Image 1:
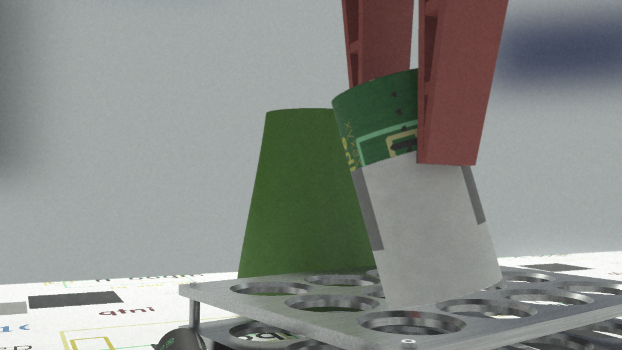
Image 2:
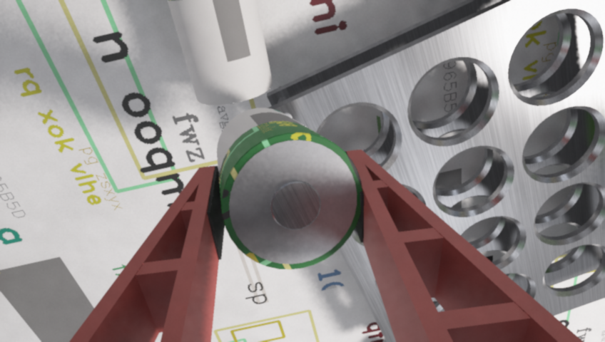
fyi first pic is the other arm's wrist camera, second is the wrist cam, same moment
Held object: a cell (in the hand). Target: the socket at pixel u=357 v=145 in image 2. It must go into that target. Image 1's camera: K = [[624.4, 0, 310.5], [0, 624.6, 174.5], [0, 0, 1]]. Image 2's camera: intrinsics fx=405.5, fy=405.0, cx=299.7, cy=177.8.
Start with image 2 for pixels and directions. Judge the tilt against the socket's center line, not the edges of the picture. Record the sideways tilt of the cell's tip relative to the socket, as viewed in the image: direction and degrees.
Left, 11°

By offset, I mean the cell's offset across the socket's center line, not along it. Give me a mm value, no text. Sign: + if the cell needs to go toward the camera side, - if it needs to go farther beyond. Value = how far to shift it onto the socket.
-17.2

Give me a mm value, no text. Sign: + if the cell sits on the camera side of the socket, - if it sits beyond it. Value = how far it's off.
17.2

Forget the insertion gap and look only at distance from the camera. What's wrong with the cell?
Too close to the camera.

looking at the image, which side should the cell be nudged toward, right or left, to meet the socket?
right

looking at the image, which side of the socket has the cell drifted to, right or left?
left

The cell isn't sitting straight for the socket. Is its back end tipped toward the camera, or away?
Toward
